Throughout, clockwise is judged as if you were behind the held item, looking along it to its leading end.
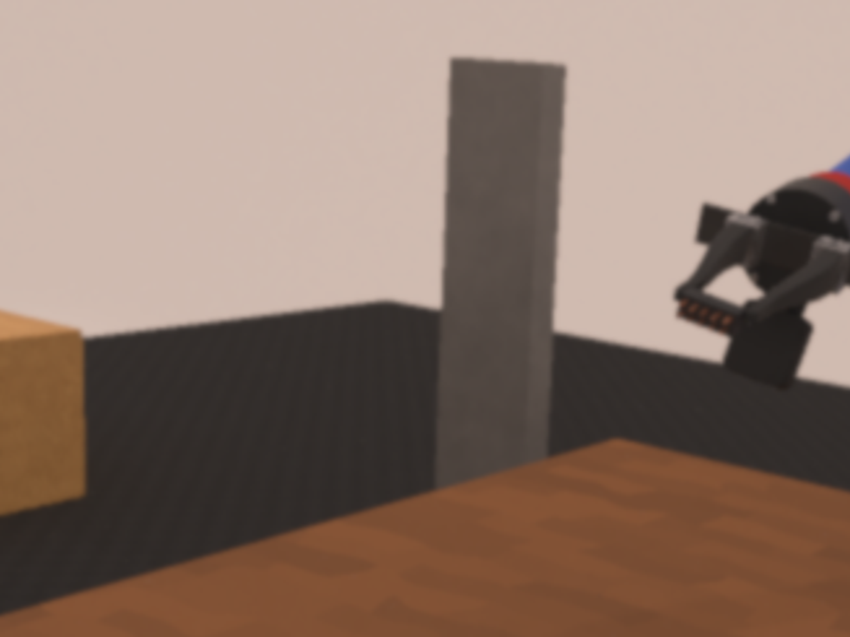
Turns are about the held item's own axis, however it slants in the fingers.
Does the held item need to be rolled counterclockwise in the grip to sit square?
No
